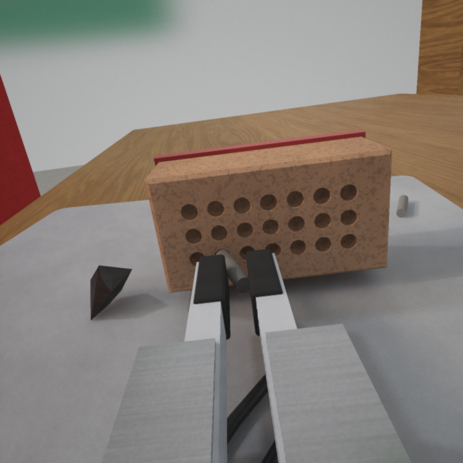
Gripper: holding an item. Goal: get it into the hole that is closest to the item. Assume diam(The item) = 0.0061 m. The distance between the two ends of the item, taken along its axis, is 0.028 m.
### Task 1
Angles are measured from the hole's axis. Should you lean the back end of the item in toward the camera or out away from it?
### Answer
away
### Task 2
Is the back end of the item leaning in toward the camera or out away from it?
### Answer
toward
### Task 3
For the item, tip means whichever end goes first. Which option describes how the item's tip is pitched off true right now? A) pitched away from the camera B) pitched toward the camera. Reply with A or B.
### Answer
A
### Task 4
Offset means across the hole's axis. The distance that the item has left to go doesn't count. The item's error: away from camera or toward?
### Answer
Toward the camera.
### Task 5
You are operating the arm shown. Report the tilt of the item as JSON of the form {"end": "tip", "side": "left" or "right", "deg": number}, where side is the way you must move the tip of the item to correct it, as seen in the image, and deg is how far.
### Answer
{"end": "tip", "side": "right", "deg": 16}
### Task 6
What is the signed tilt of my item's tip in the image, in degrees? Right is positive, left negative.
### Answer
-16°
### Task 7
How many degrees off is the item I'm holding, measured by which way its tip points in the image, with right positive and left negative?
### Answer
-16°
